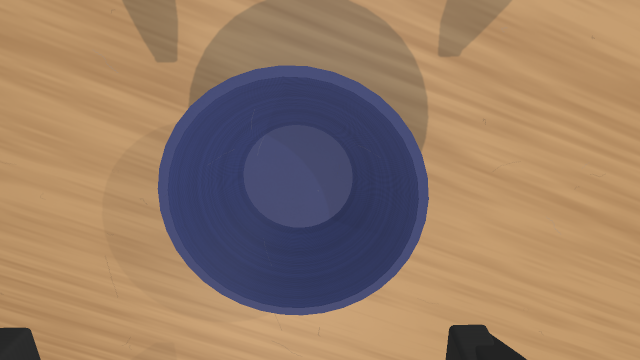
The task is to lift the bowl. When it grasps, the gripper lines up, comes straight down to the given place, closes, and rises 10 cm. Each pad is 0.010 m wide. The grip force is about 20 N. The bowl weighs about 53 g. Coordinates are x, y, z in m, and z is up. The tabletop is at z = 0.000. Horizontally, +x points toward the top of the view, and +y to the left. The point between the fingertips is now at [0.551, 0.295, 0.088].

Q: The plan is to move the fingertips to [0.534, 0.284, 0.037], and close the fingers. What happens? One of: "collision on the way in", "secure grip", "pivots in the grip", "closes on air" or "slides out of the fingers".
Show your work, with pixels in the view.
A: Open fingertips: [173, 283] and [433, 281]
Their height above the table: 0.037 m
Way in: clear.
Between the pads: nothing. They close 0.006 m short of it.
Answer: closes on air

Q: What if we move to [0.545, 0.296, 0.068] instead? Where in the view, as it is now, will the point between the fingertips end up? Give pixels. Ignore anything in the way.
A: [253, 312]

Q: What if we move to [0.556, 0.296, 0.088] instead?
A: [233, 330]

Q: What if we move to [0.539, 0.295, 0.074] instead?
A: [253, 345]

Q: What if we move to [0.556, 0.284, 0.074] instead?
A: [292, 292]
